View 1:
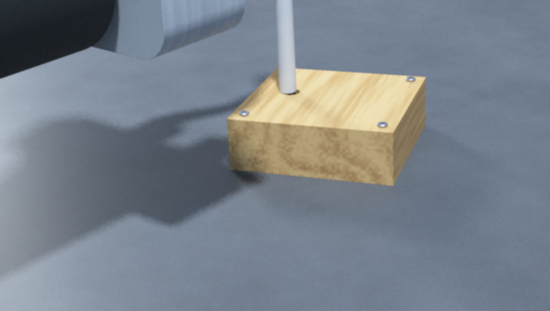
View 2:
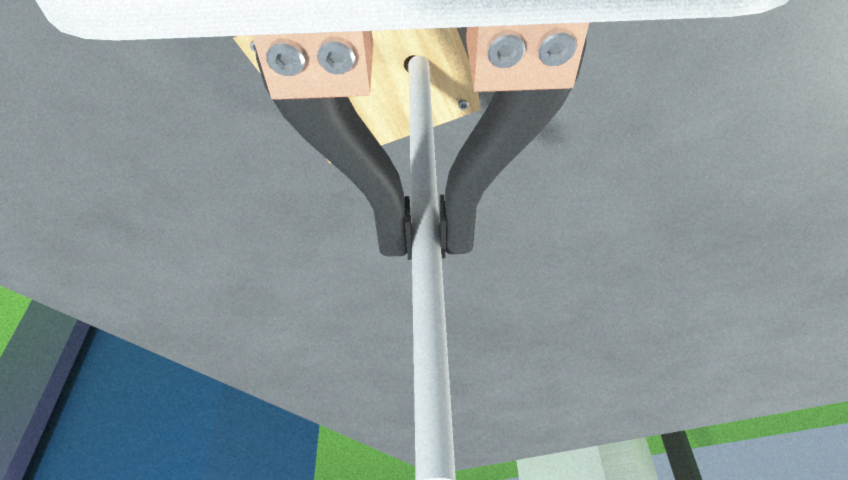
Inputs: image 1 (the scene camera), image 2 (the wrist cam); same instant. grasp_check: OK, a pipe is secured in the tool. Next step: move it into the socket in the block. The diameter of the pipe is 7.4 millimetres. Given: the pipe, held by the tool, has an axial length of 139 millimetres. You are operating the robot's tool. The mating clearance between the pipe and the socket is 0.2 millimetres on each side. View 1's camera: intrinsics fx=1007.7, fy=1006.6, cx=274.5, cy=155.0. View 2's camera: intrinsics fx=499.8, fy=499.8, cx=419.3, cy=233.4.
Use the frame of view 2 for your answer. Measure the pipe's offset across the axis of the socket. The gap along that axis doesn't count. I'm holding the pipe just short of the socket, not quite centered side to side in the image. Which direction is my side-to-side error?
Rightward.

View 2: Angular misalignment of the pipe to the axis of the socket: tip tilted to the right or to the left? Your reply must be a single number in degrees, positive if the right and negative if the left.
0
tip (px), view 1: (287, 90)
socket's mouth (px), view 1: (290, 91)
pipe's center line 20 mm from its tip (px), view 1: (285, 45)
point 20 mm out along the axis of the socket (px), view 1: (288, 47)
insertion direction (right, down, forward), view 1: [0.05, 0.91, 0.41]
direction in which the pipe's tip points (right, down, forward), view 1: [0.05, 0.91, 0.41]
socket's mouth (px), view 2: (414, 64)
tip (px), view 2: (418, 65)
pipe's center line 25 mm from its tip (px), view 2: (420, 107)
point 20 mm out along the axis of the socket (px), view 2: (415, 97)
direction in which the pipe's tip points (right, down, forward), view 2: [-0.02, -0.77, 0.63]
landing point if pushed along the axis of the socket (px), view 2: (418, 64)
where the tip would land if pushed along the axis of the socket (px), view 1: (287, 91)
